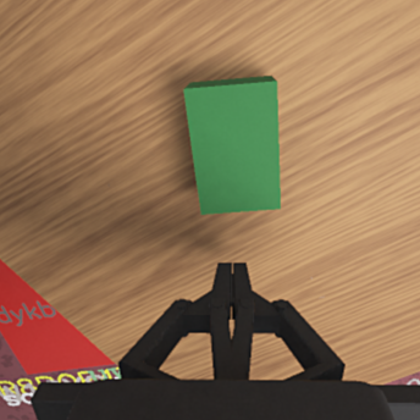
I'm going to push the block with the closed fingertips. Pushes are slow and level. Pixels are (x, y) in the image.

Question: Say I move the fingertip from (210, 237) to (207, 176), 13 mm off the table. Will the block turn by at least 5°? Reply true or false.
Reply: true
